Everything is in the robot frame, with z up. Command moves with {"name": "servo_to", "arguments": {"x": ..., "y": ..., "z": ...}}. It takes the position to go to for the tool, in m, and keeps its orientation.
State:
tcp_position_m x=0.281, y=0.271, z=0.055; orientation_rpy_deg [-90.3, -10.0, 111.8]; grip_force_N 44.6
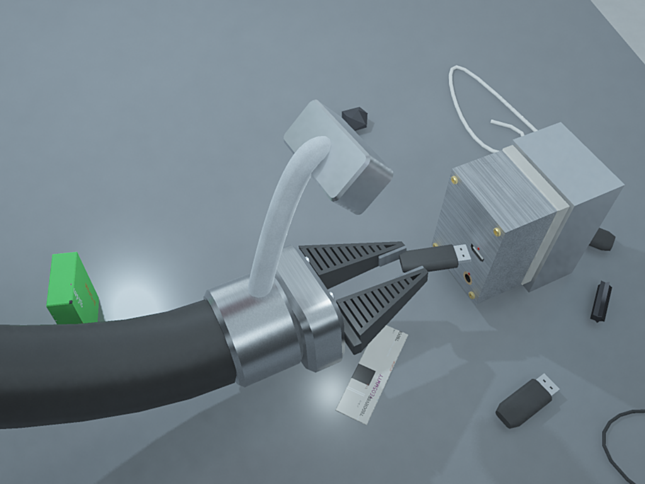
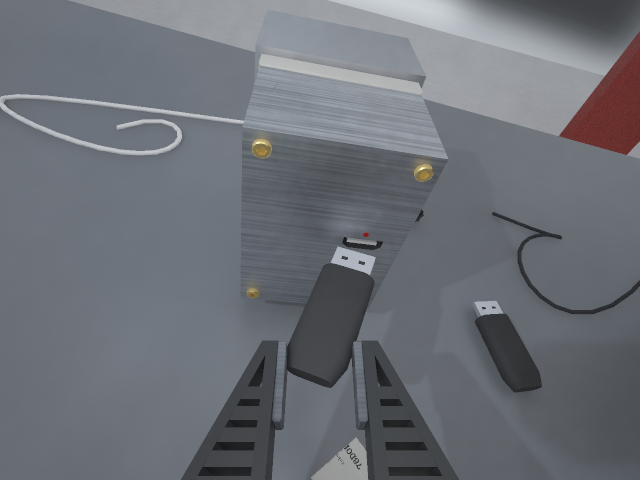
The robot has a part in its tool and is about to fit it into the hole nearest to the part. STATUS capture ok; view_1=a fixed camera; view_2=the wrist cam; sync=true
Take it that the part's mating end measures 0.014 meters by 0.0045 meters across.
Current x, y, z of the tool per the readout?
x=0.281, y=0.271, z=0.055

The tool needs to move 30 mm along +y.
{"name": "servo_to", "arguments": {"x": 0.281, "y": 0.301, "z": 0.055}}
